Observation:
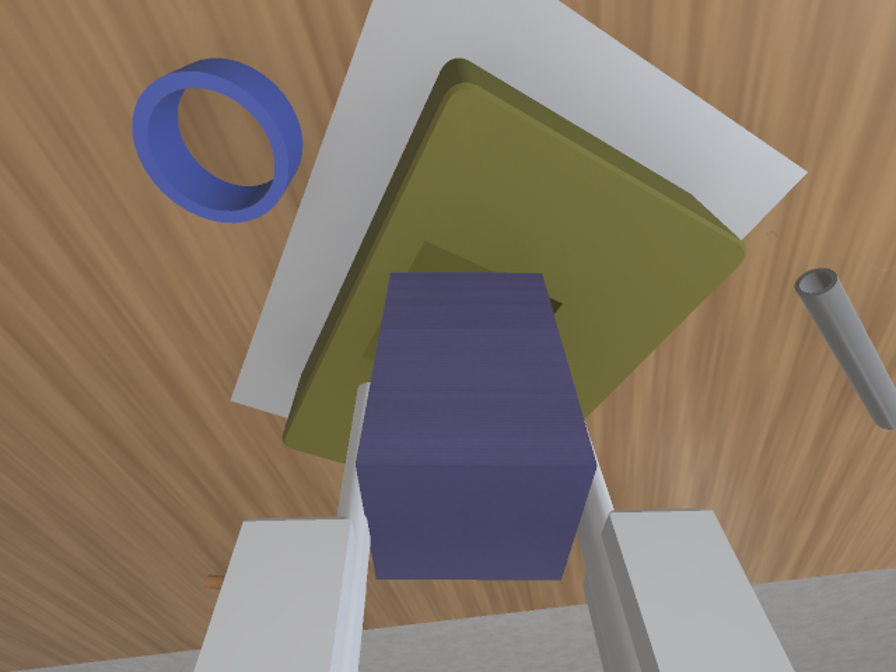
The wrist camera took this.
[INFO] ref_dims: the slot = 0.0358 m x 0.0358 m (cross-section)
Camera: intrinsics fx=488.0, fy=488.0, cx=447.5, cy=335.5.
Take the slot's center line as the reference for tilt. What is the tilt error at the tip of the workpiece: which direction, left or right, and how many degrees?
Right, 2°

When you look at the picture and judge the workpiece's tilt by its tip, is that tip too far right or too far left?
The tip is too far right.

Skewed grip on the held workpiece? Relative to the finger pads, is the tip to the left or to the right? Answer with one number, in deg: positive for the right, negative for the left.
2

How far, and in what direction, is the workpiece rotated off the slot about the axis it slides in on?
27 degrees counterclockwise

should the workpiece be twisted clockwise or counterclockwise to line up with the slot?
clockwise

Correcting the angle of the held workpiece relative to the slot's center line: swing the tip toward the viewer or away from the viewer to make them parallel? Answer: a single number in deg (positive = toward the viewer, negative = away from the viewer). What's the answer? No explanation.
0

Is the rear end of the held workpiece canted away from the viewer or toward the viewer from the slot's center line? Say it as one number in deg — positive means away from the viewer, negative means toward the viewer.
0

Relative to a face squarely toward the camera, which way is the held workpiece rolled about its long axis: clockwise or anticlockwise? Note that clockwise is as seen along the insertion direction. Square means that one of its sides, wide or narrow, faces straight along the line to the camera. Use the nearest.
Clockwise

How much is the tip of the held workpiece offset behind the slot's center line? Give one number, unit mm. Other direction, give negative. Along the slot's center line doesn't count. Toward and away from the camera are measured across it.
-0.1

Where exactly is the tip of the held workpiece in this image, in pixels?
(464, 332)

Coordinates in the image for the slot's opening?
(459, 331)

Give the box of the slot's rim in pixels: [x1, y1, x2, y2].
[361, 240, 562, 400]

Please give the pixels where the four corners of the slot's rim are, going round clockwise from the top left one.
(424, 240), (562, 303), (485, 400), (361, 356)

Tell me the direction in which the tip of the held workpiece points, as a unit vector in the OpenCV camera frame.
[0.00, -0.62, 0.78]

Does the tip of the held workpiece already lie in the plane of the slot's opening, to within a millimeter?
Yes

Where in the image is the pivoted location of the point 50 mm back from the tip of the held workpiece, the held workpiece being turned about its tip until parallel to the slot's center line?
(481, 523)

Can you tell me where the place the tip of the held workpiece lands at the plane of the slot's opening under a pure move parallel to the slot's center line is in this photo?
(464, 330)
